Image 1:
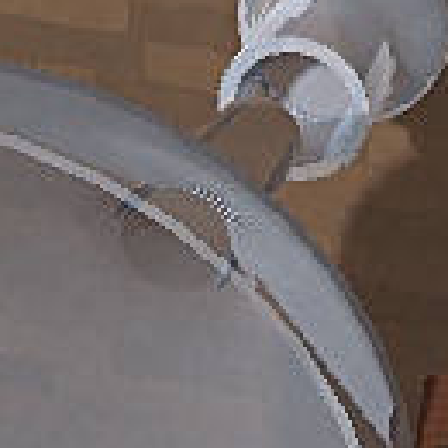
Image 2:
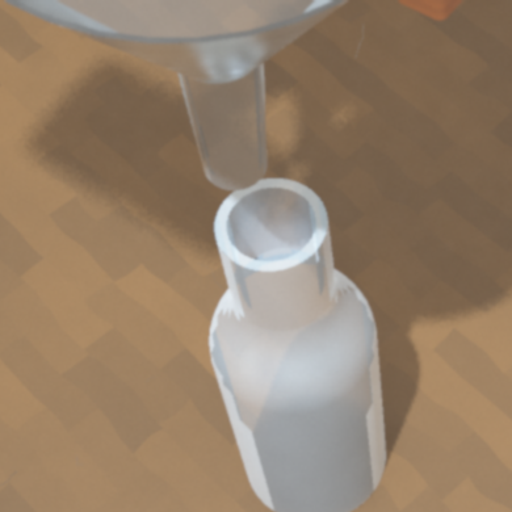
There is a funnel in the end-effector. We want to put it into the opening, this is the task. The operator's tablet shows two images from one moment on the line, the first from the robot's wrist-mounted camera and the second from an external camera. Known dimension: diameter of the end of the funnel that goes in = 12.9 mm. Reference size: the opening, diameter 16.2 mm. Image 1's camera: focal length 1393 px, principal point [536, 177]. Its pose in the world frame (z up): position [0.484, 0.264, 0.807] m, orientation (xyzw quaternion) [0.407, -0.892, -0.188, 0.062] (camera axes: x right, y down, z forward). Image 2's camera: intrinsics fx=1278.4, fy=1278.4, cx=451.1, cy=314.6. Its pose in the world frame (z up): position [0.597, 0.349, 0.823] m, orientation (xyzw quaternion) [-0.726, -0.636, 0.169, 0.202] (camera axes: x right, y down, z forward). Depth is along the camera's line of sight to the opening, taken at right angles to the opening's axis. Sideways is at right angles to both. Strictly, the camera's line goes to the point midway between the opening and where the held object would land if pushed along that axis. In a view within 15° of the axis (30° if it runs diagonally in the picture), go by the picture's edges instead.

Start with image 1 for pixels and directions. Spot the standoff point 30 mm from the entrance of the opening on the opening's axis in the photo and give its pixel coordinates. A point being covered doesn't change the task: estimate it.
[240, 200]

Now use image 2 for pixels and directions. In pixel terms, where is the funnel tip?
[235, 164]

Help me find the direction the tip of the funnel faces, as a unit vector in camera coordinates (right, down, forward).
[-0.06, 0.48, 0.88]

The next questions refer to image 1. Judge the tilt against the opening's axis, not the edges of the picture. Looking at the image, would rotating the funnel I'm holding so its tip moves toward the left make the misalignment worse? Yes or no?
No

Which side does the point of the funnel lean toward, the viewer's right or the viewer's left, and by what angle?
The viewer's right, 2.8°

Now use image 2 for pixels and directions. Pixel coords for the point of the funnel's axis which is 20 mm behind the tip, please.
[223, 86]

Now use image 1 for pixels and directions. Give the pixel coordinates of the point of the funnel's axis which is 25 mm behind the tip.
[188, 225]

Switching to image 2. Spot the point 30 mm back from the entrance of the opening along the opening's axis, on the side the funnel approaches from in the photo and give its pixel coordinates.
[250, 116]

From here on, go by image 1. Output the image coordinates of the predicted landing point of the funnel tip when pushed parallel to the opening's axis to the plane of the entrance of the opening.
[296, 76]

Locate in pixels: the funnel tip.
[258, 136]

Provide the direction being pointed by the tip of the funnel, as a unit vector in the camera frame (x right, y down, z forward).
[0.10, -0.38, 0.92]

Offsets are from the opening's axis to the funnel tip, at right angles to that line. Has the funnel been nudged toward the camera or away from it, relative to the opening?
Toward it

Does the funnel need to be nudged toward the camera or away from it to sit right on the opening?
Away from it

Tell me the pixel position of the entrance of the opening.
[293, 109]

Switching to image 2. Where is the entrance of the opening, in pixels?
[271, 223]

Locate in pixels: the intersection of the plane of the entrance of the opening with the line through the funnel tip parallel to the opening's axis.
[252, 239]

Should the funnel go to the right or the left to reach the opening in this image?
The right

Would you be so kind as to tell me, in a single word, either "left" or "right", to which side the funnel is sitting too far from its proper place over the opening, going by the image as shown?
left

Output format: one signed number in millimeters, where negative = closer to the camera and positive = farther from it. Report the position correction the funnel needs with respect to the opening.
2.7

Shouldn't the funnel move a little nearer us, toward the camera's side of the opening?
No
